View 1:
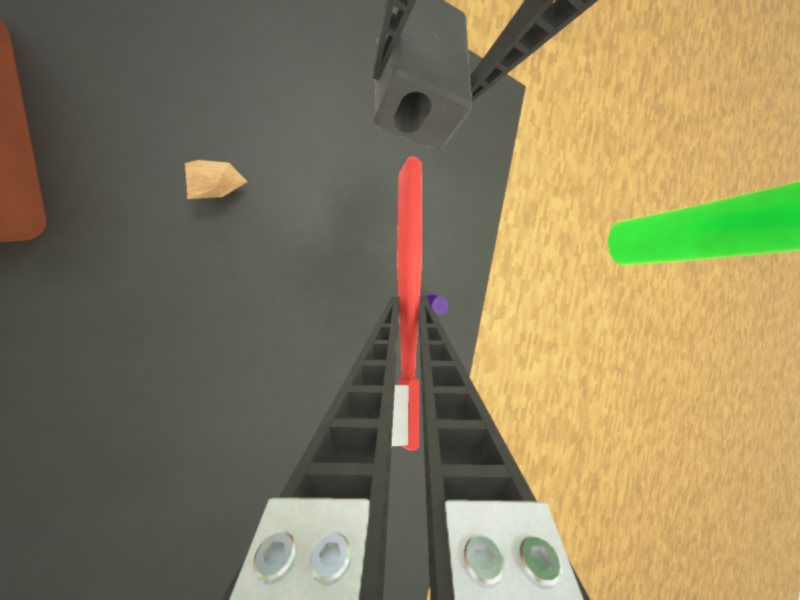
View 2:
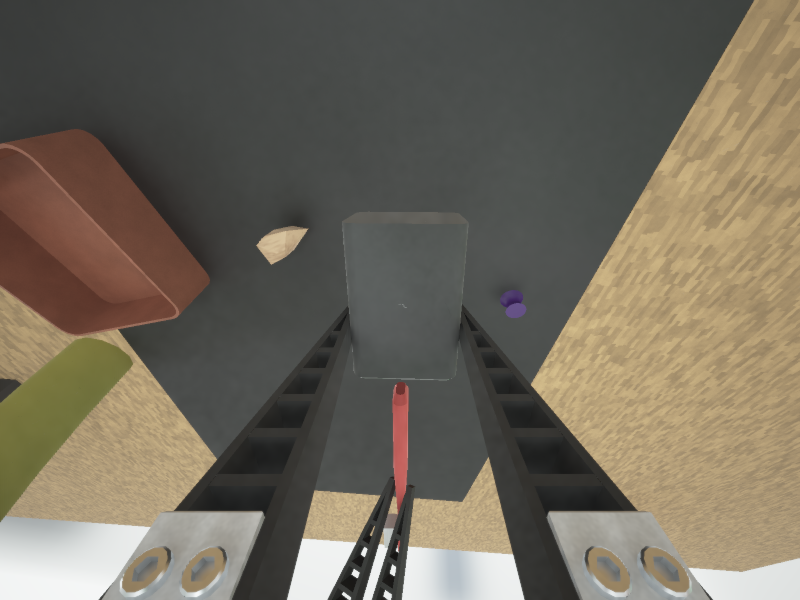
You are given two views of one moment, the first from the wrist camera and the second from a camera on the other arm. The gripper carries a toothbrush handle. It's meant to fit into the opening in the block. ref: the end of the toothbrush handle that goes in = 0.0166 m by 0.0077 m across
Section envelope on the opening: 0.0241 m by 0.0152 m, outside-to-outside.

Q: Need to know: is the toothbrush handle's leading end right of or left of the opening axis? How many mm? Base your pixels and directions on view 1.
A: 0.7 mm left

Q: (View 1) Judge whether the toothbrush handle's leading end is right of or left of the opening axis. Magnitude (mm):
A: 0.7 mm left

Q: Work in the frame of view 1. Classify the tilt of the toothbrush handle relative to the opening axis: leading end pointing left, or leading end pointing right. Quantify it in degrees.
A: 0°

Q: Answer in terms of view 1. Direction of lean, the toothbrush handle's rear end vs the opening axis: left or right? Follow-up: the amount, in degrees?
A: 0°

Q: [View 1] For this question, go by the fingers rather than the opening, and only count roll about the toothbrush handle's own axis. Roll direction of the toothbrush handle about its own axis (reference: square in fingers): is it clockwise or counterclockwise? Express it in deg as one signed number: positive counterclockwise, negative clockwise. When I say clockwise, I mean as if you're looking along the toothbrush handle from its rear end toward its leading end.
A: -25

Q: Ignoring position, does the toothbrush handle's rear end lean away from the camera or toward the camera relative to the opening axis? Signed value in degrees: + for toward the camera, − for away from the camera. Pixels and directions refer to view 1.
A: 0

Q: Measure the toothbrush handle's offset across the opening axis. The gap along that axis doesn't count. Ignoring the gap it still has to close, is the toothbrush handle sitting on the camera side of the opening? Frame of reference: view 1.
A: No
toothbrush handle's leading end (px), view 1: [410, 163]
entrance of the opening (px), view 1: [411, 113]
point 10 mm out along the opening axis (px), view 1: [411, 130]
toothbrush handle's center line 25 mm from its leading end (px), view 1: [409, 207]
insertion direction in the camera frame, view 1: [0.01, -0.96, 0.27]
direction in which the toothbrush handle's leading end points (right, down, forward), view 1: [0.01, -0.96, 0.27]
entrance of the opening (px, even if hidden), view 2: [393, 358]
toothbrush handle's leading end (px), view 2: [400, 388]
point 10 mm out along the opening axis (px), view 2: [393, 376]
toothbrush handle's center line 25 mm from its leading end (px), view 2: [400, 425]
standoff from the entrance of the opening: 22.6 mm
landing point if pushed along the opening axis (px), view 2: [400, 349]
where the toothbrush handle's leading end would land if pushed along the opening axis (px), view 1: [410, 127]

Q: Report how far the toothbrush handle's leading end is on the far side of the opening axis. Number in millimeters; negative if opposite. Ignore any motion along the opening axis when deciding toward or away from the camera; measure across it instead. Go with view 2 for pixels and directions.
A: 7.2

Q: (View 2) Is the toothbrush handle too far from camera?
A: Yes
